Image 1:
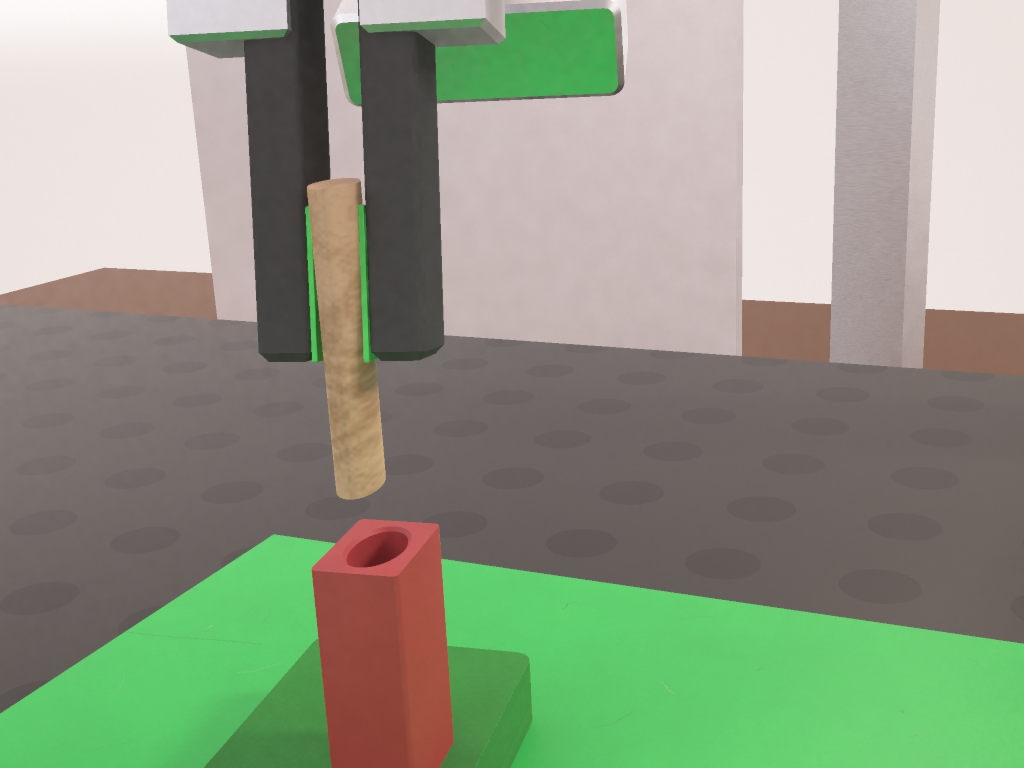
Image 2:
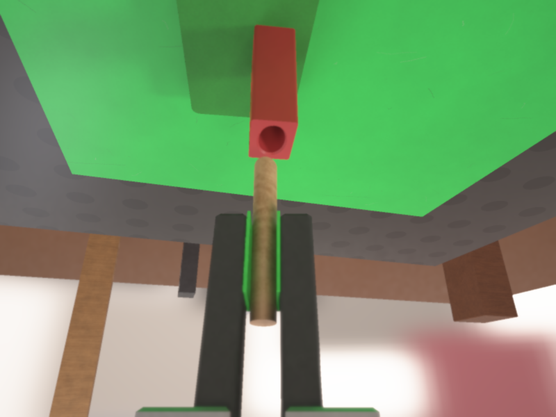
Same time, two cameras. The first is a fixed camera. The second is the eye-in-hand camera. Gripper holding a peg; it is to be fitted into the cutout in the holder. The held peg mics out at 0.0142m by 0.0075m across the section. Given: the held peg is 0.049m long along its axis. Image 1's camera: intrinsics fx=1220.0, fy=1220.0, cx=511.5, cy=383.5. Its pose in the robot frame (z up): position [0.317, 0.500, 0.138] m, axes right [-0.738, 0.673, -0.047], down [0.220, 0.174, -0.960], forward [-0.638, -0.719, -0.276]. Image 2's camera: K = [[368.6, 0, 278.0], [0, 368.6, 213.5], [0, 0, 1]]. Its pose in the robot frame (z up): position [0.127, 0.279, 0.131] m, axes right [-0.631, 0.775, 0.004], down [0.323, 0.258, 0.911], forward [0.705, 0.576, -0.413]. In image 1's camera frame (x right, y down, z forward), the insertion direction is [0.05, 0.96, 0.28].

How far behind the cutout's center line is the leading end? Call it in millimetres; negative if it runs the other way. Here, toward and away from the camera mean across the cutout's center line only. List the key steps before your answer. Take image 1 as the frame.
Image 1: leading end at [361, 483], cutout at [377, 546]
Image 2: leading end at [265, 168], cutout at [271, 141]
Let g be the gap along the axis, d the offset away from image 1's camera, and s the offset to the right in image 1
s ≈ -1.8 mm
In image 1 it looks 10.5 mm out along the axis: 0.92 g + 0.39 d = 10.5
In image 2 it looks 8.8 mm out along the axis: 0.81 g - 0.55 d - 0.18 s = 8.8
Solving: g = 11.0 mm, d = 0.9 mm
=> 0.9

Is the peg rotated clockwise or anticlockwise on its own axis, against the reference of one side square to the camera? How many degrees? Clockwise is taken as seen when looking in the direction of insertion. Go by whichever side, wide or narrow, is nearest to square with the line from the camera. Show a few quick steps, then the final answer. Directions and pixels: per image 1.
Across its leading end, its midline runs from [339, 483] to [383, 483]
Square to the camera, that would run from [338, 485] to [383, 481]
So it's rolled about 17° clockwise
=> 17 degrees clockwise

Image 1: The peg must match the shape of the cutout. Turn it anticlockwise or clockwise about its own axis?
Clockwise

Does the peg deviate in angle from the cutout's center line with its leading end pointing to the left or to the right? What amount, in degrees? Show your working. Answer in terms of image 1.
Leading end at [361, 483]
30 mm back along its center line: [345, 306]
If it were straight, that would be at [346, 306]
The difference has a component of 0.8 px to the left
At about 6.37 px/mm, that's 0.8 / 6.37 = 0.1 mm
Its tail end leans asin(0.1 / 30) = 0° that way
=> 0 degrees

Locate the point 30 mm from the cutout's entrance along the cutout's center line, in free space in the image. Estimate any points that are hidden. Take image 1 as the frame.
[363, 373]

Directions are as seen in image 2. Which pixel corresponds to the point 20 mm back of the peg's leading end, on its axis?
[264, 224]

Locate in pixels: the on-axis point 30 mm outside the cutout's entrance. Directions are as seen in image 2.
[271, 221]

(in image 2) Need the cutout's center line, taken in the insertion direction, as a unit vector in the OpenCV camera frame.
[0.00, -0.91, 0.41]

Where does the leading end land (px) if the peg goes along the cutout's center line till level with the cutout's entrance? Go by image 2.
[266, 140]

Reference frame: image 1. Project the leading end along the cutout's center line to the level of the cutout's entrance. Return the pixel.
[366, 545]

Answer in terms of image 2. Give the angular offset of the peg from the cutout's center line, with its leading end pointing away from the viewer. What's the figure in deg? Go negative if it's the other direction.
0
